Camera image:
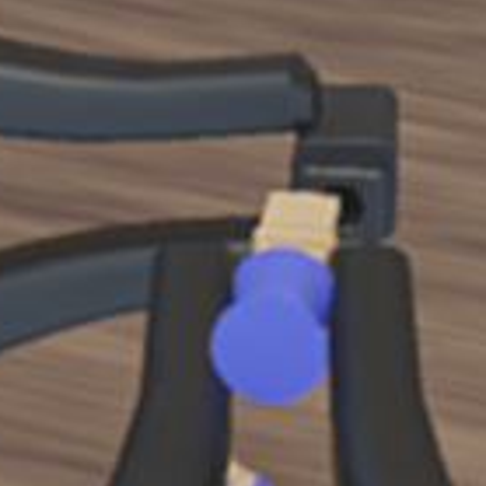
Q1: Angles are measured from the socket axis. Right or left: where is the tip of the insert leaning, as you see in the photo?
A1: right
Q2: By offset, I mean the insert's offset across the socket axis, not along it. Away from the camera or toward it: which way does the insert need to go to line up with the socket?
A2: toward
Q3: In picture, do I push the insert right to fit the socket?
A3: Yes
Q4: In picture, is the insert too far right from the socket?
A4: No
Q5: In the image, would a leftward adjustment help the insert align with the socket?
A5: No
